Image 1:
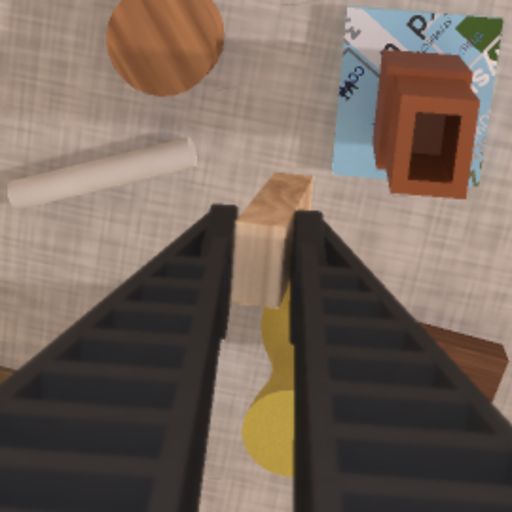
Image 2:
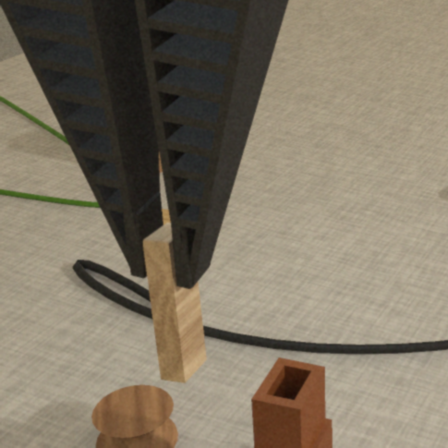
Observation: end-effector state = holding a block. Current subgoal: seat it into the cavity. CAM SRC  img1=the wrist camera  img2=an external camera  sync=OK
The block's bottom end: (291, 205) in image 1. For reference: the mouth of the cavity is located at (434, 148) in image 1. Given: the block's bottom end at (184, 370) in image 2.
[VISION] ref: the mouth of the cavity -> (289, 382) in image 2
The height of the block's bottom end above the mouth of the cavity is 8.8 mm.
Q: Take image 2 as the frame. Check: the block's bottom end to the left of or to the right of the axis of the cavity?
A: left
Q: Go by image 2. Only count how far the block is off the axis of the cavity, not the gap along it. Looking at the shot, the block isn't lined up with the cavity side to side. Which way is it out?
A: Left
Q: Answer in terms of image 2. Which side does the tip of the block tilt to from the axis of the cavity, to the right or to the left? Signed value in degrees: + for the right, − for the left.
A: 1
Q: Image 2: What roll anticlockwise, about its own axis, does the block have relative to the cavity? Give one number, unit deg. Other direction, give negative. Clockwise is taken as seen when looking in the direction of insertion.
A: 0
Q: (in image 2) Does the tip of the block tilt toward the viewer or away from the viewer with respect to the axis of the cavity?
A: toward
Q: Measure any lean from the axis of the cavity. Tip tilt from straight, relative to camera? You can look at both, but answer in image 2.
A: 8° toward the camera.
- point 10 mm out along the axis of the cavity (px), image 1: (438, 159)
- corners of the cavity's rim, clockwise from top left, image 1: (415, 111), (461, 115), (452, 183), (407, 179)
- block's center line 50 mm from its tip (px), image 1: (258, 262)
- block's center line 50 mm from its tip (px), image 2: (168, 239)
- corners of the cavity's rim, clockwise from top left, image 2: (284, 365), (311, 370), (294, 400), (265, 394)
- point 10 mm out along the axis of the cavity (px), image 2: (288, 360)
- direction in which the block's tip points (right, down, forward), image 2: [0.00, 0.93, 0.36]
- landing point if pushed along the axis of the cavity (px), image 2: (186, 390)
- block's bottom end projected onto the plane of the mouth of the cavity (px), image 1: (293, 193)
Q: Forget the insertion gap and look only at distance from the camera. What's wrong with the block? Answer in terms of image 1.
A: Too far from the camera.
